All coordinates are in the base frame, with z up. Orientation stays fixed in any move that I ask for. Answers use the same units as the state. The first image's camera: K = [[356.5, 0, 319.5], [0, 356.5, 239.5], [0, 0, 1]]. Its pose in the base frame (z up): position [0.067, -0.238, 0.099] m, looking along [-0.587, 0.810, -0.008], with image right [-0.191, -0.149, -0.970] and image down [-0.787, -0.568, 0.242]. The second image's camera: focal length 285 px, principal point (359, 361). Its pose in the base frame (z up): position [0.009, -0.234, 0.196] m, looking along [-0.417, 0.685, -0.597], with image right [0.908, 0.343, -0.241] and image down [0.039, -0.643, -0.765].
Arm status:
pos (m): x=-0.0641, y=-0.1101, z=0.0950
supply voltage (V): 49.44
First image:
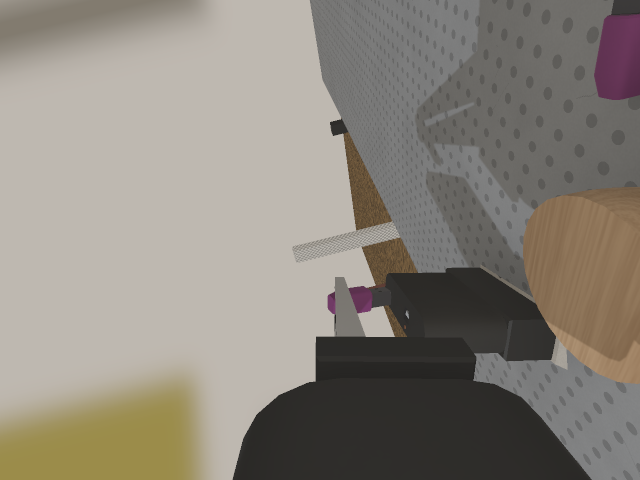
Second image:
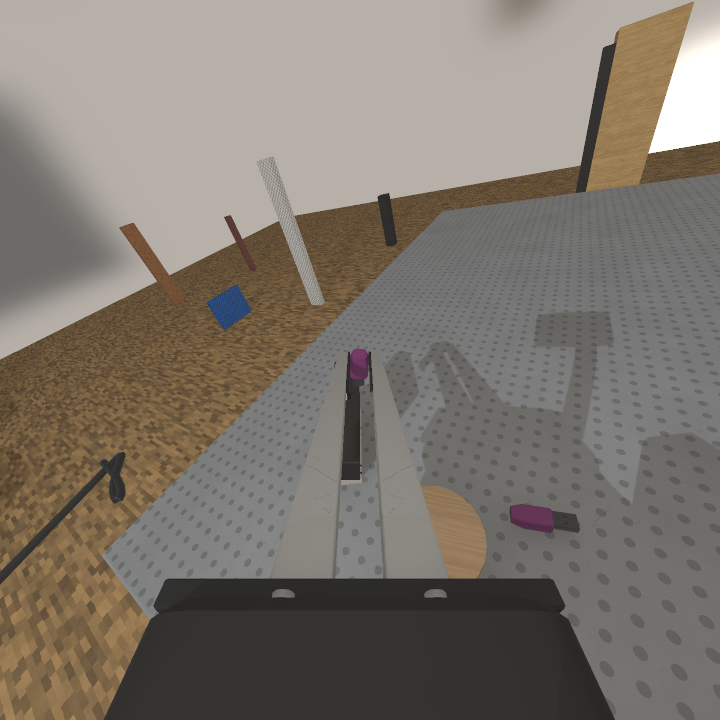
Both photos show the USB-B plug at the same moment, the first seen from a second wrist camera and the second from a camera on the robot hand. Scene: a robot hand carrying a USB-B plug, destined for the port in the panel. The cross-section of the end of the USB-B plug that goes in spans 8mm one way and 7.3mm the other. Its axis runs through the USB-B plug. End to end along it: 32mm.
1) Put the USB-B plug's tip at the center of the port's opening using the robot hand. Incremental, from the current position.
x=-0.0090, y=-0.0084, z=-0.0067
